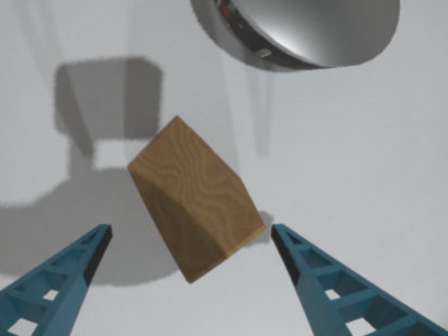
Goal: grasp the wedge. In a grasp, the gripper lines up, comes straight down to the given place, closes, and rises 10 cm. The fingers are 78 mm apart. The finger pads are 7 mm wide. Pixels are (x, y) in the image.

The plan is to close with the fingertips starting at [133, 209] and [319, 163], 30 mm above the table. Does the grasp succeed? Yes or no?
No
